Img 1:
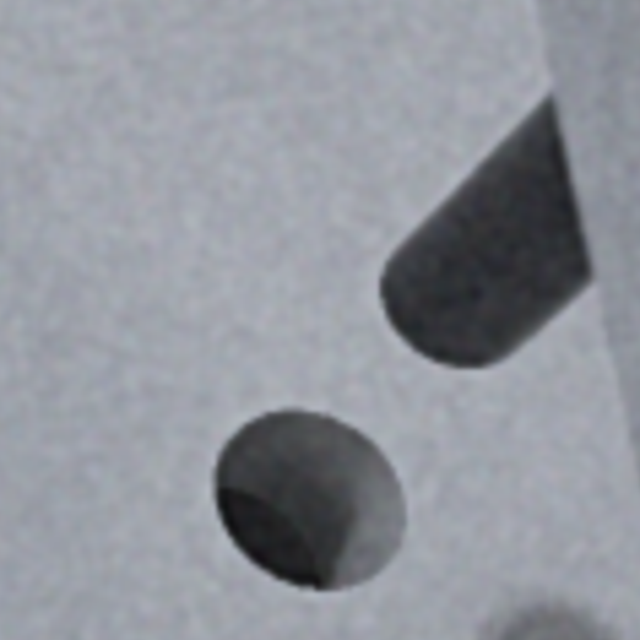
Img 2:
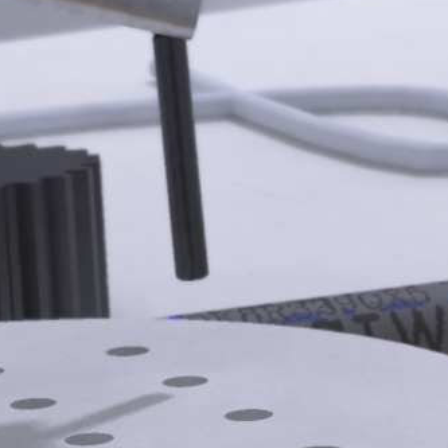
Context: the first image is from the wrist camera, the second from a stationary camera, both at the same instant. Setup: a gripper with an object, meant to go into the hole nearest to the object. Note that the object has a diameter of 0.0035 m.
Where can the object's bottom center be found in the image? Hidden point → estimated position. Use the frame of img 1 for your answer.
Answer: [452, 302]
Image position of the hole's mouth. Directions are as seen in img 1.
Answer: [309, 499]
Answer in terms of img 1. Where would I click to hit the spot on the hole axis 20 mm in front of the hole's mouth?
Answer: [624, 213]
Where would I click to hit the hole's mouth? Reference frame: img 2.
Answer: [184, 381]
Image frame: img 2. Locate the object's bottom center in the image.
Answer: [192, 278]
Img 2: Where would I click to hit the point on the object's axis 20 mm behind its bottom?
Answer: [173, 83]
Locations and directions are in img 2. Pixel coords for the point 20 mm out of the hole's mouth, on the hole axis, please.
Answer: [174, 189]
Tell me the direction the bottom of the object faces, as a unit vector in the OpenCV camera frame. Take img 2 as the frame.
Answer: [0.11, 0.97, 0.20]
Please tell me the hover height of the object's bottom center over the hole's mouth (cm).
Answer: 1.1 cm
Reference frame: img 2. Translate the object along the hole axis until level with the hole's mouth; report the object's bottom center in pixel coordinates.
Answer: [198, 380]
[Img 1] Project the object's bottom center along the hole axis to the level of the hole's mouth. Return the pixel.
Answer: [299, 446]
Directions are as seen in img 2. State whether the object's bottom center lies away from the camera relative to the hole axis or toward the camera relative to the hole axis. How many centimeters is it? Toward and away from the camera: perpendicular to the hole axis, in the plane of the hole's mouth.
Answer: 0.0 cm
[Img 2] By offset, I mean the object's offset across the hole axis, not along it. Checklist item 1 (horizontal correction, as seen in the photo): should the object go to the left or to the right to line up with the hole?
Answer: Left
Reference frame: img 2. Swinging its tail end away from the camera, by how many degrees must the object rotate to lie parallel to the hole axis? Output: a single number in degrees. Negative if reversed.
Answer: -2
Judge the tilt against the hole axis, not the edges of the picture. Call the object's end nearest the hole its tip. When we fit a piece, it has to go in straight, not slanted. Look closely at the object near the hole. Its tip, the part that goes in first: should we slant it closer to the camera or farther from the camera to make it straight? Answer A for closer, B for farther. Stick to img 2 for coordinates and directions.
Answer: B
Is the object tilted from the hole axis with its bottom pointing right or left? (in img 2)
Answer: Right
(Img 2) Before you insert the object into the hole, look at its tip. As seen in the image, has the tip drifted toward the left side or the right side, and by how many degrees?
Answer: The right side, 2 degrees
